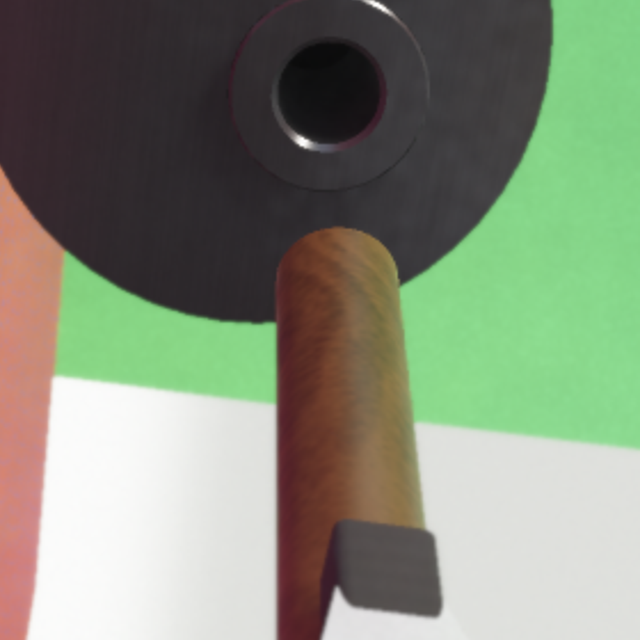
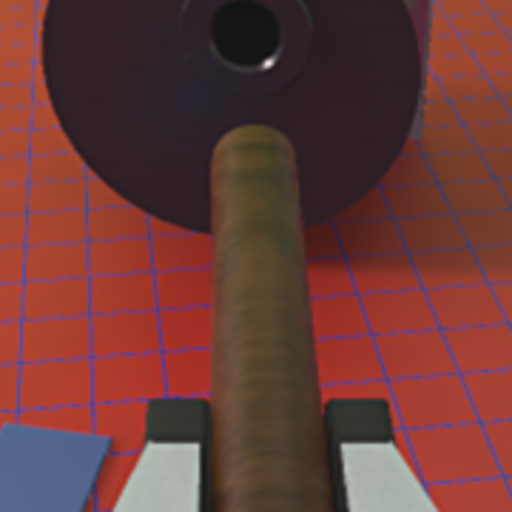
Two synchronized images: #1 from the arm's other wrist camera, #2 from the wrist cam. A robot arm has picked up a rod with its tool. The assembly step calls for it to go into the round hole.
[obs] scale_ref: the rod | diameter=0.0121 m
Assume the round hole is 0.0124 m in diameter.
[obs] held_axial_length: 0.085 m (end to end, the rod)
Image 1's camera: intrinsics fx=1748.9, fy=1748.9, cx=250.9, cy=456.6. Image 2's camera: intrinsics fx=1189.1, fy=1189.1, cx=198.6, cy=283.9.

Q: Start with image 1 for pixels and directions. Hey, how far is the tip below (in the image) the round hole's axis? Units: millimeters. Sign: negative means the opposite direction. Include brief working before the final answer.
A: Tip at (336, 282), round hole at (329, 95)
Gap along the axis ≈ 43.4 mm
Pushed straight in, it lands at (316, 164)
Its miss has a component of 69.1 px down in the image
Scale that way ≈ 8.17 px/mm
Offset = 69.1 / 8.17 = 8.5 mm
Answer: 8.5

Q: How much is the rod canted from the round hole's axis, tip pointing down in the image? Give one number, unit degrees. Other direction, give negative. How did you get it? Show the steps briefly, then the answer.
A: Tip at (336, 282)
30 mm back along its center line: (346, 457)
If it were straight, that would be at (357, 400)
The difference has a component of 59.3 px down in the image
At about 10.83 px/mm, that's 59.3 / 10.83 = 5.5 mm
Its tail end leans asin(5.5 / 30) = 11° that way, so its tip points up in the image
Answer: -11

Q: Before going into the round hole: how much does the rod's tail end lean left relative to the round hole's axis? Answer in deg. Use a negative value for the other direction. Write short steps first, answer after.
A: Tip at (336, 282)
30 mm back along its center line: (346, 457)
If it were straight, that would be at (357, 400)
The difference has a component of 9.2 px left
At about 11.83 px/mm, that's 9.2 / 11.83 = 0.8 mm
Its tail end leans asin(0.8 / 30) = 2° that way, so its tip points right
Answer: 2
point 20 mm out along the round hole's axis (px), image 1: (339, 137)
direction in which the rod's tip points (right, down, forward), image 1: [0.01, -0.58, 0.81]
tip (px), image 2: (254, 161)
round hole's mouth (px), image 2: (245, 36)
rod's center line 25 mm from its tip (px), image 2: (258, 258)
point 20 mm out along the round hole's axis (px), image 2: (224, 86)
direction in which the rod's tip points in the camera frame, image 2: [0.01, -0.58, 0.81]
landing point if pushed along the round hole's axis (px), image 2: (293, 40)

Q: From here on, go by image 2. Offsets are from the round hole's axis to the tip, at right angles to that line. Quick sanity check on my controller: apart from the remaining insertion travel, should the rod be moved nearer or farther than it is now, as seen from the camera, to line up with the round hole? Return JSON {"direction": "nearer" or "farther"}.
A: {"direction": "farther"}

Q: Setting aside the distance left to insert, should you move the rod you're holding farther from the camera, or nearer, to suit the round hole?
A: Farther

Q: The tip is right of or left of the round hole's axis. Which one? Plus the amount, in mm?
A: 8.2 mm right

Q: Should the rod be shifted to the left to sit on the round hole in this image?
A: Yes
